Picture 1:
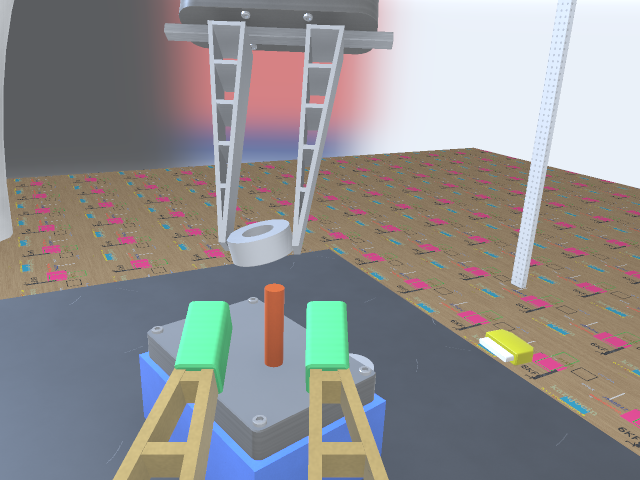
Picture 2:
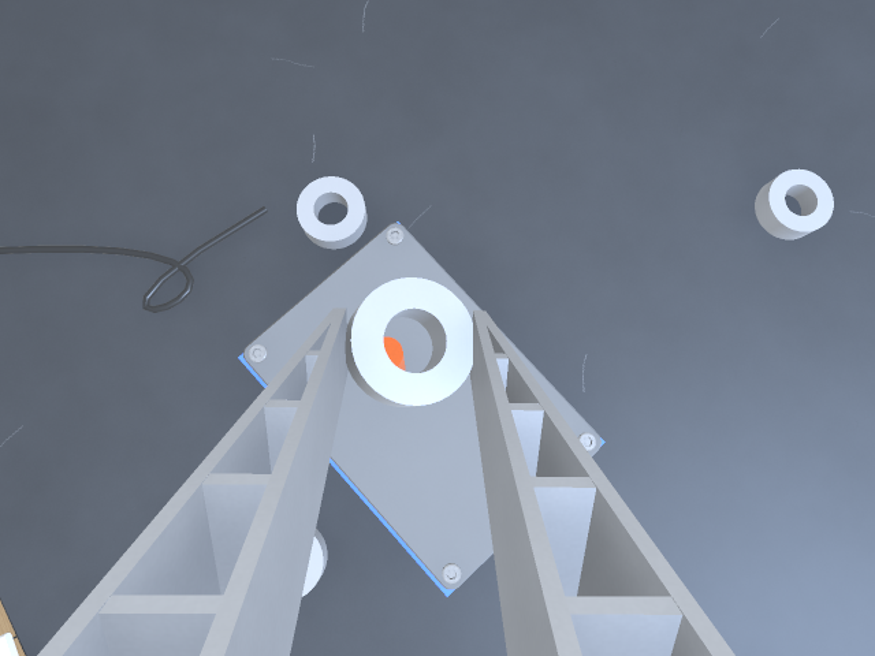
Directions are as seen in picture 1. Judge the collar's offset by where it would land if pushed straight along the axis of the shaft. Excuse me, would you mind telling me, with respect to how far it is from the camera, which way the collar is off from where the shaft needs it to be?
Too far from the camera
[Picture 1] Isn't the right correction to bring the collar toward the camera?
Yes
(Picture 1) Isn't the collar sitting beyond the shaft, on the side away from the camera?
Yes
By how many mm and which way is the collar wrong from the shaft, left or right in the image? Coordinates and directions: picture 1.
5.5 mm left
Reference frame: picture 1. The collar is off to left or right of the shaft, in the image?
Left
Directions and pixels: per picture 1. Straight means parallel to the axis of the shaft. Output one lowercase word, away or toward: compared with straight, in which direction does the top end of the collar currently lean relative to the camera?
away
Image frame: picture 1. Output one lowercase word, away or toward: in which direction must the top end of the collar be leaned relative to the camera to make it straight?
toward
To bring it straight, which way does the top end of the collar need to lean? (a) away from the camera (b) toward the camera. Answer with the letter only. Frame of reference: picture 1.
b
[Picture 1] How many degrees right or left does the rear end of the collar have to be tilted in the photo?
15° right.
